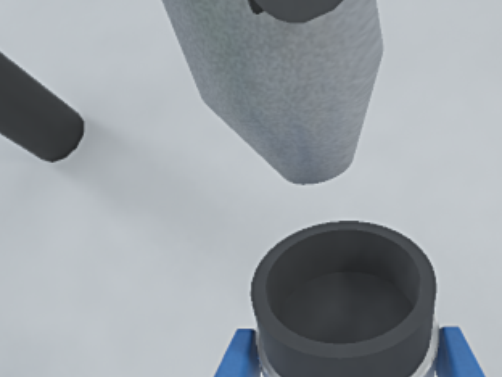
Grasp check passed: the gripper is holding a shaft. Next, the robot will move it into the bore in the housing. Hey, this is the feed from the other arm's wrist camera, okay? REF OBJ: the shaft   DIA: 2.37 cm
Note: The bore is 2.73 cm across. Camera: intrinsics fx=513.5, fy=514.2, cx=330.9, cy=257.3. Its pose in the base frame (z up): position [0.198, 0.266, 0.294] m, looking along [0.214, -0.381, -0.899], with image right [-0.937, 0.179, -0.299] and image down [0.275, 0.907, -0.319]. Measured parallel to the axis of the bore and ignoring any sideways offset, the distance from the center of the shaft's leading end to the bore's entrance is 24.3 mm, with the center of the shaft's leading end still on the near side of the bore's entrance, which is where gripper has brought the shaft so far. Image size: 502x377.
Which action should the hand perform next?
Swing the shaft's back end 9° to the right and 4° toward the viewer, pivoting on its leading end. Shift the shaft 2.3 mm to the right. Then slide it straight in.

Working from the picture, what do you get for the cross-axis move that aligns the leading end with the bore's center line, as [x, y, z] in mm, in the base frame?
[-2.2, 0.7, -0.4]

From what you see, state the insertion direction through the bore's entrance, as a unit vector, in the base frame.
[0.28, 0.40, -0.87]

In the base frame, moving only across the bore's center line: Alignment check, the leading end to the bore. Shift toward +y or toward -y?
+y

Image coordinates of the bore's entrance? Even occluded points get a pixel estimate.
(342, 280)

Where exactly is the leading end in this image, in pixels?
(317, 163)

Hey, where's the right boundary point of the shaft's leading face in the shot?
(353, 155)

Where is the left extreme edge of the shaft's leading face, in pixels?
(281, 171)

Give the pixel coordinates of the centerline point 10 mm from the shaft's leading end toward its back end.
(299, 98)

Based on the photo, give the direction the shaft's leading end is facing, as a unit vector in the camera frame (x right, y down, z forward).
[0.22, 0.74, 0.64]

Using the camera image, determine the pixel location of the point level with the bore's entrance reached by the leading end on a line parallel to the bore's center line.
(329, 279)
